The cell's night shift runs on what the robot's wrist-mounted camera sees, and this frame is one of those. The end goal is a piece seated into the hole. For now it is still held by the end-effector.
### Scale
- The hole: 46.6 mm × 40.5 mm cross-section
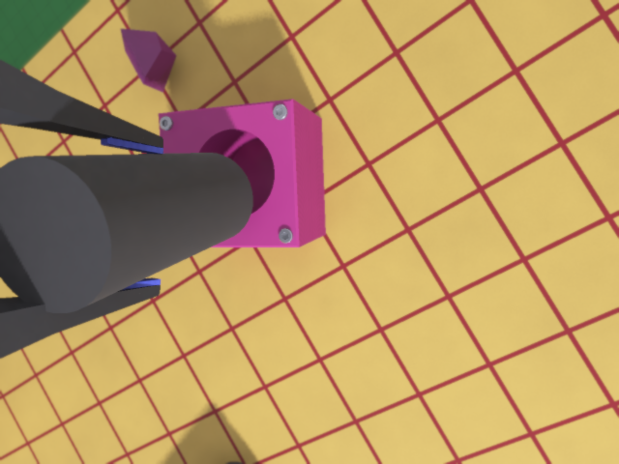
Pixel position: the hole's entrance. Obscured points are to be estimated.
[233, 173]
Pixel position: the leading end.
[211, 197]
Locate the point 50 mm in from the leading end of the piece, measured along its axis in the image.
[135, 215]
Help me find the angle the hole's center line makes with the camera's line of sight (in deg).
26.2 degrees
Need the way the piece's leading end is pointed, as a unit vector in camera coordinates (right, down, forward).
[0.26, -0.20, 0.95]
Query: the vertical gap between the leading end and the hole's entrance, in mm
13 mm
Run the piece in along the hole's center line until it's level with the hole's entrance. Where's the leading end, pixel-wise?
[225, 197]
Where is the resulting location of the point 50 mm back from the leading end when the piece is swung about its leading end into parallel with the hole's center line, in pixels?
[132, 201]
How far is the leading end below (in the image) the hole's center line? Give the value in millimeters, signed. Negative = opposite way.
11
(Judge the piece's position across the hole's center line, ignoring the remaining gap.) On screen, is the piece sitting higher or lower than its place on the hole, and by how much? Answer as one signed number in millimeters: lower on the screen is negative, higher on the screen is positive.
-11 mm
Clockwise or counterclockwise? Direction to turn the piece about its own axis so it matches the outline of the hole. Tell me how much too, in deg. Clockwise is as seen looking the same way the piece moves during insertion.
counterclockwise, 2.8 degrees
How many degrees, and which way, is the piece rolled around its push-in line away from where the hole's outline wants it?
2.8° clockwise.
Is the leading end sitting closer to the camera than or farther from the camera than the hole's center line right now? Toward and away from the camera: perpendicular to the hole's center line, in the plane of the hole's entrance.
farther
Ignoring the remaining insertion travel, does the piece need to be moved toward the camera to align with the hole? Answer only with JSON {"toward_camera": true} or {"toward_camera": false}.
{"toward_camera": true}
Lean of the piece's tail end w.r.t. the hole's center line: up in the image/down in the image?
down
